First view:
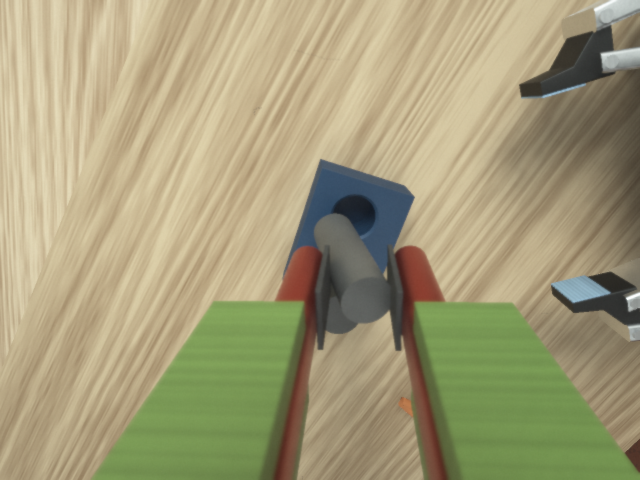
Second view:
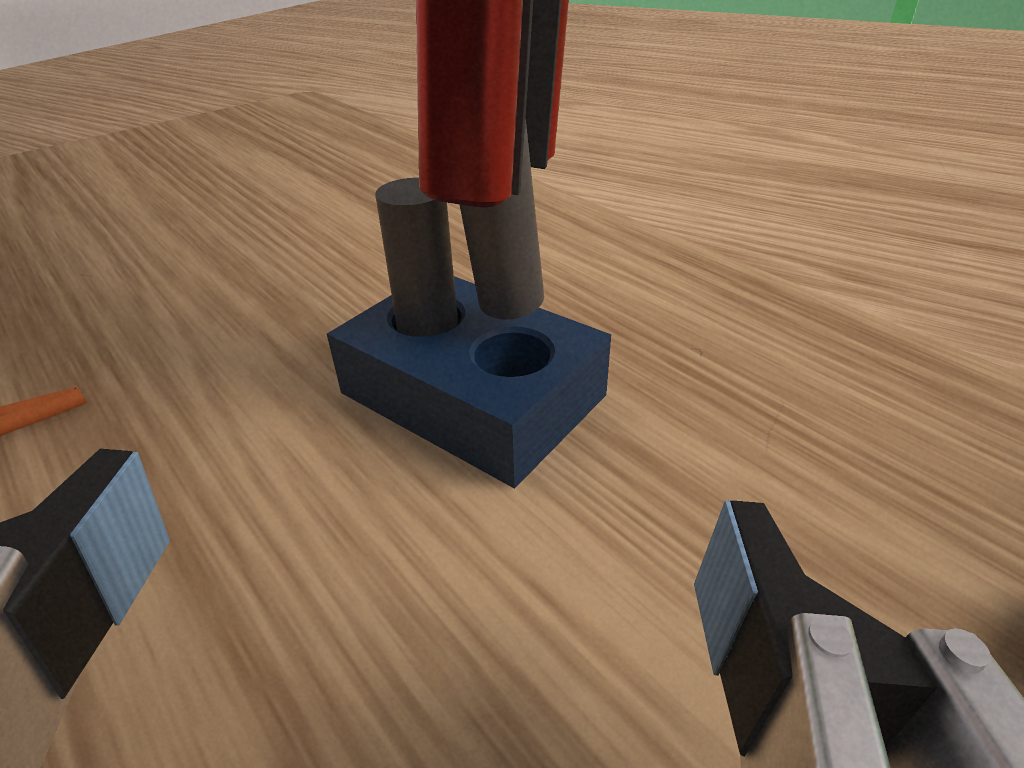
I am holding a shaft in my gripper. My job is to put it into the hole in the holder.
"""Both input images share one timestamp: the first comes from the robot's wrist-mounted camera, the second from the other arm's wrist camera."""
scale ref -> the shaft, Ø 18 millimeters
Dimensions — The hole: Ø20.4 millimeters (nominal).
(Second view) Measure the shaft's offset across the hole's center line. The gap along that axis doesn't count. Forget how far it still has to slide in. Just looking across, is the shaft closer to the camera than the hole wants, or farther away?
farther away

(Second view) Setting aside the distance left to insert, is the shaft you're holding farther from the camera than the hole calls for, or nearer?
Farther

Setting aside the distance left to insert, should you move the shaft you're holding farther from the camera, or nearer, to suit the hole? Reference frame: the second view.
Nearer

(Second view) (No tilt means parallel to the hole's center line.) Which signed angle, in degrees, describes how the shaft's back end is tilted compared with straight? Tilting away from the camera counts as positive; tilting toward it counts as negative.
-6°

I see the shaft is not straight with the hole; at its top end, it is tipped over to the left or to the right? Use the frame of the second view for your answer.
It is tipped to the left.
